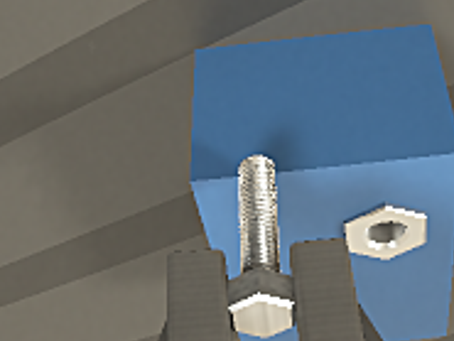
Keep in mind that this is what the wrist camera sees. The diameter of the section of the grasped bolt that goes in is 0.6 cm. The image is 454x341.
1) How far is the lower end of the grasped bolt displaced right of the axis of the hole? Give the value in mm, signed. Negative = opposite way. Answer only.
-21.6
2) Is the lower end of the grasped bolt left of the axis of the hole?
yes
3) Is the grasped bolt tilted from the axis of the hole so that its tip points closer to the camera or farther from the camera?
farther
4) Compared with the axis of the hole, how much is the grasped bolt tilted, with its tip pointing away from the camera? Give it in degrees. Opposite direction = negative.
6
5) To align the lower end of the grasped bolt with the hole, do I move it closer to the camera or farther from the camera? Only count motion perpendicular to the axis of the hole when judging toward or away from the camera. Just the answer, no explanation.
farther
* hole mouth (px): (386, 235)
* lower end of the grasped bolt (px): (256, 167)
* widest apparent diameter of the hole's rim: 40 px
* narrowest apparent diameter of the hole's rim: 22 px
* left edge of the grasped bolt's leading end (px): (239, 169)
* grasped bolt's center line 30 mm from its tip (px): (262, 314)
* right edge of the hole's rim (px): (405, 233)
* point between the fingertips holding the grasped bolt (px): (257, 261)
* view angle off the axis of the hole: 56°
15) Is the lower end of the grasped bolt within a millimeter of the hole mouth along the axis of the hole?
yes
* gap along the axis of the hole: 0.4 mm
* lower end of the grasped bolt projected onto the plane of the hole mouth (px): (256, 165)
